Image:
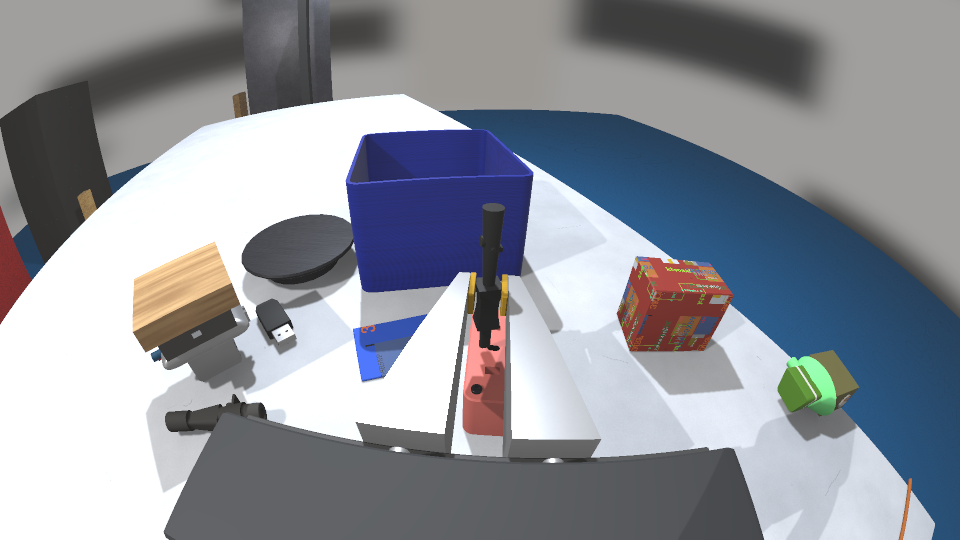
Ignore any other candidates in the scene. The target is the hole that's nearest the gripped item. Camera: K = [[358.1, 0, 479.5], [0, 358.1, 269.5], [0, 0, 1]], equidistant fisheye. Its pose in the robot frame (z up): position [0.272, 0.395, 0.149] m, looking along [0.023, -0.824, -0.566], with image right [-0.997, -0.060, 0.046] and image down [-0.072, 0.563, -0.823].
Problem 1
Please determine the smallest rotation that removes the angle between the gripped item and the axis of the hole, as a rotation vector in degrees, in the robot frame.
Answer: [-1, 0, 0]
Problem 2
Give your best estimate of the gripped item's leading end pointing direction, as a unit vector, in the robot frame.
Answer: [-0.01, 0.02, -1.00]
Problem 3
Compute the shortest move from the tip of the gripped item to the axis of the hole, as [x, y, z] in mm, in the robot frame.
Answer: [-4.2, -1.8, 0.0]
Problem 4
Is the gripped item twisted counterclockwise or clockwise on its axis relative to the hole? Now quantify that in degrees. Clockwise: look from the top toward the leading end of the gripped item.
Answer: Can't tell exactly from this view: somewhere between 9.0° counterclockwise and 38.0° counterclockwise. A closer look or another angle would help.
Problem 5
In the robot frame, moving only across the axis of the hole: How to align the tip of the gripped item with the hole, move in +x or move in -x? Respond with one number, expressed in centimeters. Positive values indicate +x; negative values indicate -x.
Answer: -0.42
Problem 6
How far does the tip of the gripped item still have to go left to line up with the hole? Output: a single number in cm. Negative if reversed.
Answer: -0.42
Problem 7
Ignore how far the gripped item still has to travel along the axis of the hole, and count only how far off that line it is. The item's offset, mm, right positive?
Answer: -4.2 mm
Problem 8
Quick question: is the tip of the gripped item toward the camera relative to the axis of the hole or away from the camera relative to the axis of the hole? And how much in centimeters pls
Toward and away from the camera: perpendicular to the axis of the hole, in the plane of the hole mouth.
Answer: Toward, 0.19 cm
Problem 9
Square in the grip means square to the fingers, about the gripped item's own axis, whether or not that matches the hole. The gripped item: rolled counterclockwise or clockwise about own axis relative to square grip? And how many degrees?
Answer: Unclear from this view: somewhere between 12.0° counterclockwise and 42.0° counterclockwise. I'd look again from closer, or from another side.
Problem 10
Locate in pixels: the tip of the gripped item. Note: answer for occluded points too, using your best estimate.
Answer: [484, 345]
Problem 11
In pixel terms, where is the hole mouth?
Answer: [493, 347]
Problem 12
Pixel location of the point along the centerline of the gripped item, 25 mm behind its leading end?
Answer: [487, 302]
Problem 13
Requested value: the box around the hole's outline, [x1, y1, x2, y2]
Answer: [487, 345, 499, 350]
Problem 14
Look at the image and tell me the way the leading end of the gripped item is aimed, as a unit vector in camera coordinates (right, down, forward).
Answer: [-0.04, 0.84, 0.54]
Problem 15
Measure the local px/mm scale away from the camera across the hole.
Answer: 1.6
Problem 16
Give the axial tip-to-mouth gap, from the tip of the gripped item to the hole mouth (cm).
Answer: 0.29 cm
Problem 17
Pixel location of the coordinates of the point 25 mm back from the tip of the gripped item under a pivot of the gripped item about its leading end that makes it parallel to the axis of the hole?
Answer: [487, 303]
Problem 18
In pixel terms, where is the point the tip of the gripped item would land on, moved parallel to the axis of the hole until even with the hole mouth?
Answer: [484, 350]
